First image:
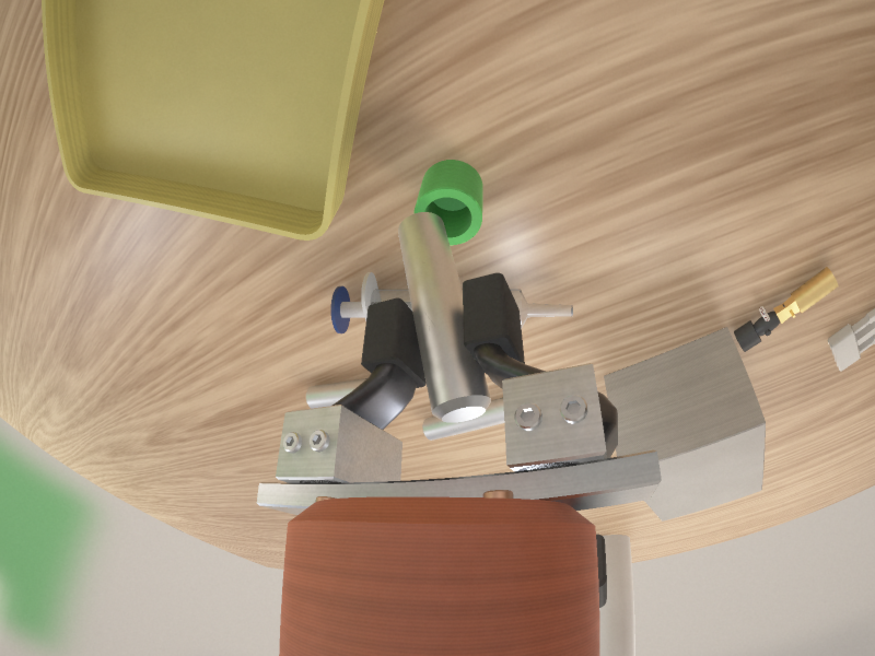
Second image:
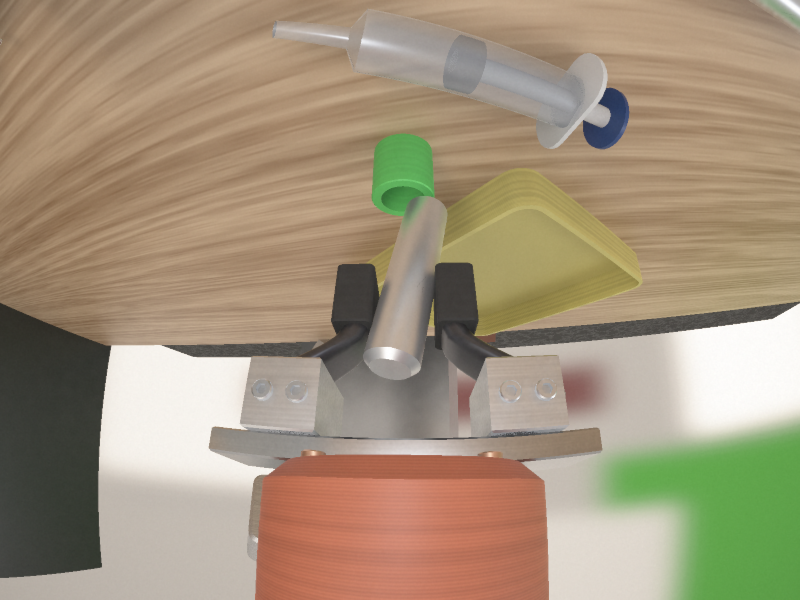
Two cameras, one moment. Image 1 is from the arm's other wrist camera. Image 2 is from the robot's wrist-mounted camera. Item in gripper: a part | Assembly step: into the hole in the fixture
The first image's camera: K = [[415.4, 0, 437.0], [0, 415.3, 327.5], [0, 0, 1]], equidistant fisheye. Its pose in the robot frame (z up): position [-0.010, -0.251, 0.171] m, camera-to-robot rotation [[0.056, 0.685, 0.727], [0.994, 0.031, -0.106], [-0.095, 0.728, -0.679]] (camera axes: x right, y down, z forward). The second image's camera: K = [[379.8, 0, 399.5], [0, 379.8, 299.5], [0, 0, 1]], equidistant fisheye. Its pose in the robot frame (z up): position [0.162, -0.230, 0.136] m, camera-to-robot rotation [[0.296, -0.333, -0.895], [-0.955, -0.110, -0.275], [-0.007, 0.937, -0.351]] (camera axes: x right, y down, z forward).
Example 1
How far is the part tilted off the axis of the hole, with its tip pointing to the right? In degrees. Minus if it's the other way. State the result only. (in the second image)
10

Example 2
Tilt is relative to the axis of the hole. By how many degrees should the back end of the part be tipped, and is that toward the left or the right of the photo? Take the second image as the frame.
10°, toward the right.

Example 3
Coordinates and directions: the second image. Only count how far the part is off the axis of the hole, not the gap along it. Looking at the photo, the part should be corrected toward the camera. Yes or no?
Yes

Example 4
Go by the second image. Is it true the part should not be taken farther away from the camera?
Yes

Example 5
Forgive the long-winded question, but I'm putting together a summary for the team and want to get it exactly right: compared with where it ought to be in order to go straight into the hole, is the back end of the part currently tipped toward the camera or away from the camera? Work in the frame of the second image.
Toward

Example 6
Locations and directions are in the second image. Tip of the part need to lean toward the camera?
Yes
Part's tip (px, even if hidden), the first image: (420, 224)
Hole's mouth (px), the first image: (447, 218)
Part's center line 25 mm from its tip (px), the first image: (434, 287)
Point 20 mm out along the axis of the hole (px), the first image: (442, 255)
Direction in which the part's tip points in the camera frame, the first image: [-0.19, -0.85, 0.50]
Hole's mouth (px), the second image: (403, 199)
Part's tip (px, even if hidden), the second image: (427, 209)
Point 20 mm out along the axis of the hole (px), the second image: (402, 250)
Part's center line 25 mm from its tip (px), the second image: (415, 260)
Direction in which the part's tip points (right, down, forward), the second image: [0.19, -0.77, 0.61]
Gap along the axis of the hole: 3 mm
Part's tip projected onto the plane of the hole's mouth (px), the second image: (426, 202)
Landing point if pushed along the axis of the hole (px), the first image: (421, 219)

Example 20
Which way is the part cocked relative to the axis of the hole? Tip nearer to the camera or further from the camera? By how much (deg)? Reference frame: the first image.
10 degrees nearer

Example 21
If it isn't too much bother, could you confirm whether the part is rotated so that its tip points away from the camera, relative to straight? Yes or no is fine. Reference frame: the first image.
No

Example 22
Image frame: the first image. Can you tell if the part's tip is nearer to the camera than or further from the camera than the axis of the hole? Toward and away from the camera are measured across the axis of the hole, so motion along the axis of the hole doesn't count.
Further

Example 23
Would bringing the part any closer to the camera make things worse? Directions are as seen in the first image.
No
